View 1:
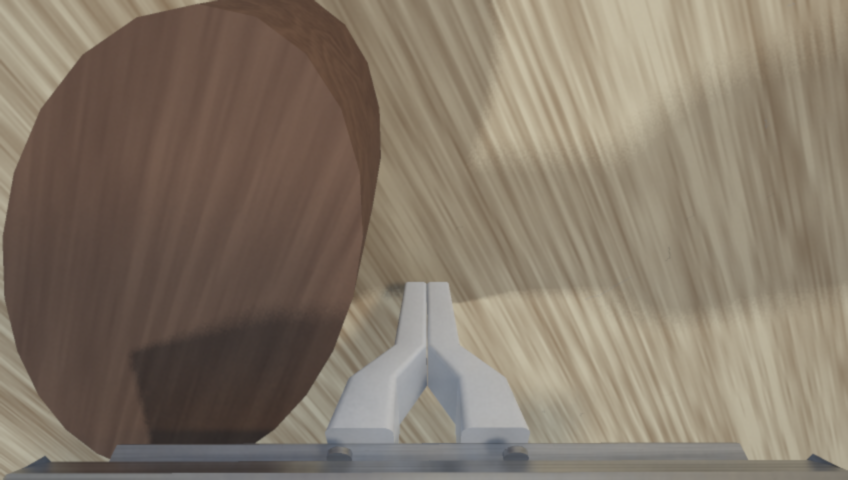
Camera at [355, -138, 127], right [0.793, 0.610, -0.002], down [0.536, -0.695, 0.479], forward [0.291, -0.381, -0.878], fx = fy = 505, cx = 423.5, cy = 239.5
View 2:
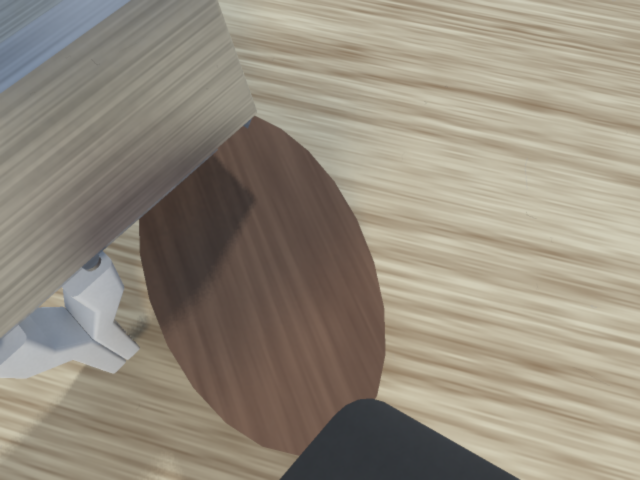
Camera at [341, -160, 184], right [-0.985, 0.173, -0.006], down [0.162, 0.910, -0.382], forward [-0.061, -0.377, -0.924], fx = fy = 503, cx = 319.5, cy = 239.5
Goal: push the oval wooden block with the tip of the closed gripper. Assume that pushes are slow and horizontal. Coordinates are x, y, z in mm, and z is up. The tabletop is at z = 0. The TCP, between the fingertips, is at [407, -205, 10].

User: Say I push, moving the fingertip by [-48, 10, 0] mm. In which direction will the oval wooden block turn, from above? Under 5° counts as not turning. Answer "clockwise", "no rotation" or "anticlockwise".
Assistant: anticlockwise

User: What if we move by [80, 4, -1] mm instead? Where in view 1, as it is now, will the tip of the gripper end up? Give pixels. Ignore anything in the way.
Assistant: [625, 417]
